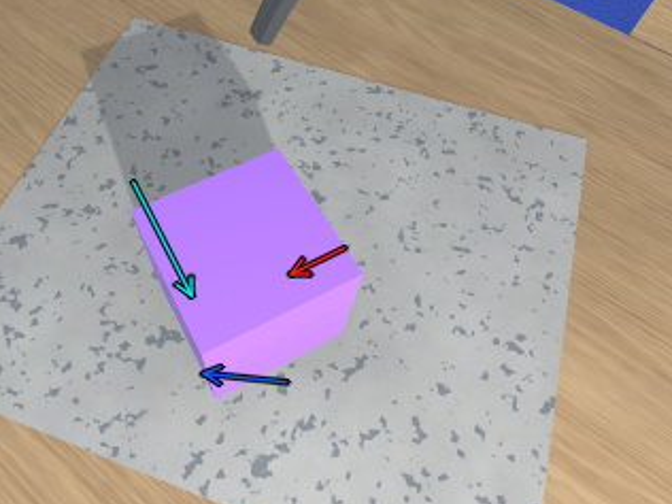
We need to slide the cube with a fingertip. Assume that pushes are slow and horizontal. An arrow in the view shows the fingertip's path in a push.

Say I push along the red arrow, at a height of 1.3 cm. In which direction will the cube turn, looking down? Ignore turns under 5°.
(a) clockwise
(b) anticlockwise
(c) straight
c
